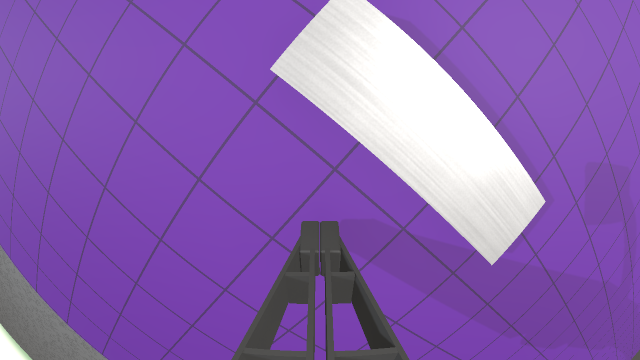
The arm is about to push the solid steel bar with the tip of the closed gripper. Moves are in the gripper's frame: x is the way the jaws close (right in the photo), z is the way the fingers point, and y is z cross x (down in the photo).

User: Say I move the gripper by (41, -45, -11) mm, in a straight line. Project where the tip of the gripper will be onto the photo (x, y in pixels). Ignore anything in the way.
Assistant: (452, 143)

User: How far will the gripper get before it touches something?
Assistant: All the way
